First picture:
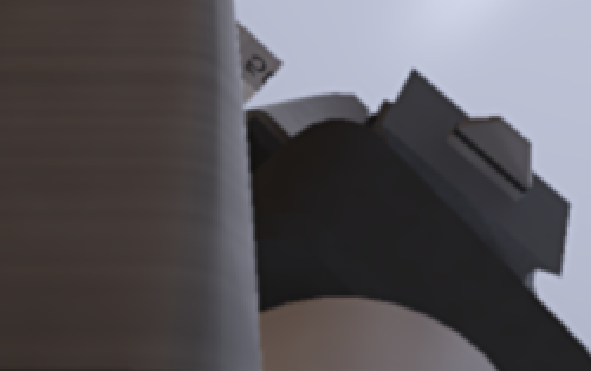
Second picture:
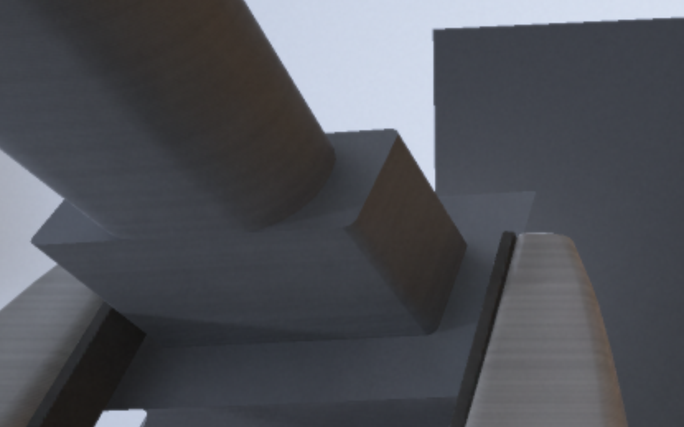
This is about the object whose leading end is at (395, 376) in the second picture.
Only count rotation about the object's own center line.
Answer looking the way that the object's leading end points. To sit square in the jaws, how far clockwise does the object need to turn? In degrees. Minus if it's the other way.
0
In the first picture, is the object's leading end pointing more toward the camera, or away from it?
toward
